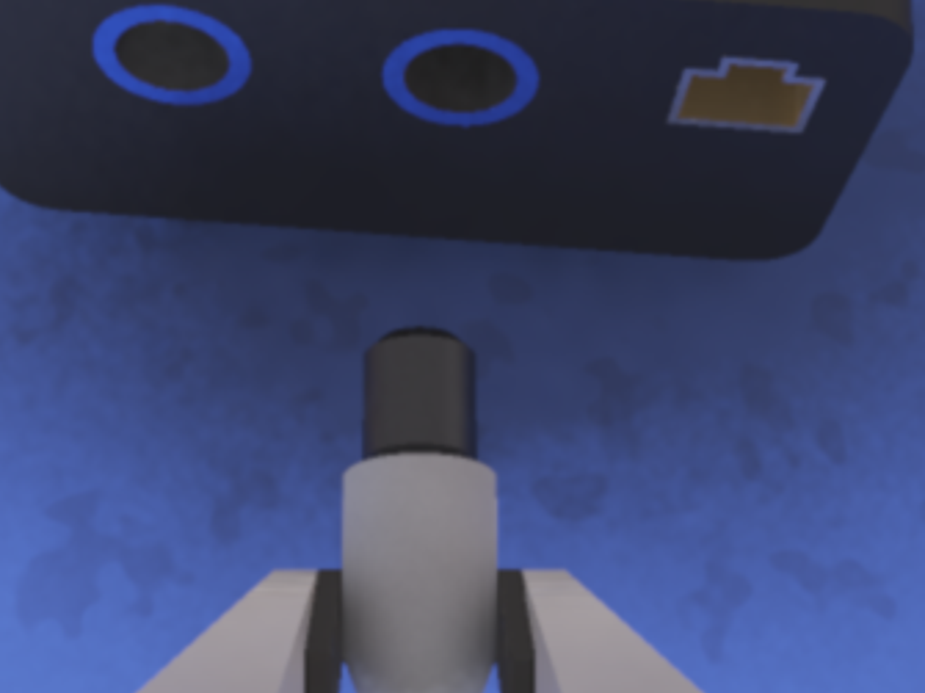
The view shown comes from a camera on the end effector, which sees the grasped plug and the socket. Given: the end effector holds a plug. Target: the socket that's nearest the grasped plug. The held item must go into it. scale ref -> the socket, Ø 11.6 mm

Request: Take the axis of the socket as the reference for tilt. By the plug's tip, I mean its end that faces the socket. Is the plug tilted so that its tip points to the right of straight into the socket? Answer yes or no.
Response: no
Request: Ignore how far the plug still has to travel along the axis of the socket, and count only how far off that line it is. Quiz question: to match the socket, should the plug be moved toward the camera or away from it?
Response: Toward it
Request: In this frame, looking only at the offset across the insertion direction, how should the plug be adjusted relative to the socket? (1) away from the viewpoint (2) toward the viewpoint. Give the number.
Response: 2
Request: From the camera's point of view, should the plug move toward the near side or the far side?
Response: Toward the near side.
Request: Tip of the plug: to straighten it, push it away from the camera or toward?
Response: Away
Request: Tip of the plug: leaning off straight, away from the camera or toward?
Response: Toward
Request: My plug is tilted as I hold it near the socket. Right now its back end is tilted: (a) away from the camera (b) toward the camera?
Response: a
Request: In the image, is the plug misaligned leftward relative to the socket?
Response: Yes
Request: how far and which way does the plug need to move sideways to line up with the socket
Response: 3 mm right
